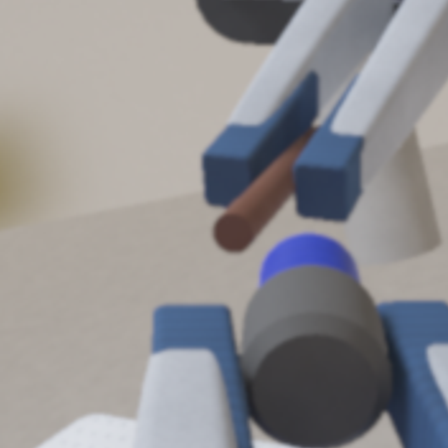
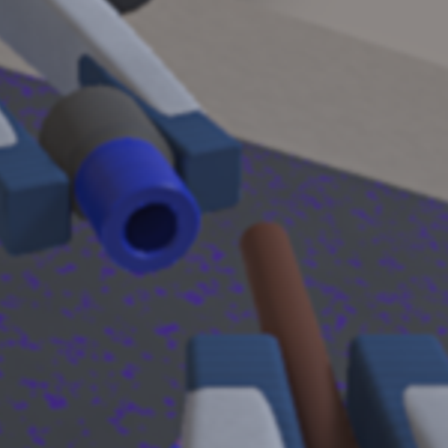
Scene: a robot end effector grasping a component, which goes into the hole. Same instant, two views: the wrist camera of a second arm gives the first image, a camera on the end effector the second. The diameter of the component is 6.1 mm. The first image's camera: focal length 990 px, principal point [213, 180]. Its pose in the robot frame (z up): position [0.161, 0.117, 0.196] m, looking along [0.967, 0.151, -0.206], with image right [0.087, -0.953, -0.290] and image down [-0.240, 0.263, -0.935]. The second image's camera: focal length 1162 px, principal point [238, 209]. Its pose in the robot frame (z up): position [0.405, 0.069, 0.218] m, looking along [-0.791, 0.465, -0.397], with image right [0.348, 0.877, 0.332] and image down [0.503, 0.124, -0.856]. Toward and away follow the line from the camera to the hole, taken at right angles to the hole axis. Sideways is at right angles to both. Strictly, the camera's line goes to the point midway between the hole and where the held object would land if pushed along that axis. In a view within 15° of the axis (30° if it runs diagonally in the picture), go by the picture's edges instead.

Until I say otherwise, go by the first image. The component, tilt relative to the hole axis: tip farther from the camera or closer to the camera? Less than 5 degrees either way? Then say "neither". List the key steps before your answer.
Tip at [232, 233]
30 mm back along its center line: [282, 179]
If it were straight, that would be at [242, 175]
The difference has a component of 0.7 px farther from the camera
At about 5.61 px/mm, that's 0.7 / 5.61 = 0.1 mm
Its back end leans asin(0.1 / 30) = 0° that way
Answer: neither
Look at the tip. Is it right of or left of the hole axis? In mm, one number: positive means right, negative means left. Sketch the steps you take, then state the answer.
Tip at [232, 233], hole at [309, 278]
Gap along the axis ≈ 10.8 mm
Pushed straight in, it lands at [228, 260]
Its miss has a component of 82.1 px left
Scale that way ≈ 7.58 px/mm
Offset = 82.1 / 7.58 = 10.8 mm
Answer: -10.8
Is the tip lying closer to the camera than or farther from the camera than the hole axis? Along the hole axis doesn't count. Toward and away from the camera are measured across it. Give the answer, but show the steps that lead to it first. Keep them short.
The first image: tip at [232, 233], hole at [309, 278]
The second image: tip at [263, 243], hole at [152, 230]
Let g be the gap along the axis, d the offset away from the first image's camera, and s the offset to the right in the first image
s ≈ -10.8 mm
In the first image it looks 6.8 mm out along the axis: 0.38 g - 0.92 d - 0.1 s = 6.8
In the second image it looks 8.6 mm out along the axis: 0.56 g + 0.74 d - 0.36 s = 8.6
Solving: g = 10.8 mm, d = -1.8 mm
Answer: Closer
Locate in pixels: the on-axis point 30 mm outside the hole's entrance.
[305, 208]
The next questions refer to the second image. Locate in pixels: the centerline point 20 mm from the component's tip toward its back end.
[292, 340]
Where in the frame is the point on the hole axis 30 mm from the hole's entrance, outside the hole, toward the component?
[237, 364]
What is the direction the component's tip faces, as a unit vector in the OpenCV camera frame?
[-0.14, -0.49, 0.86]
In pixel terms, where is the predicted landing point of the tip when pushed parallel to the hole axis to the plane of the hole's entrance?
[231, 202]
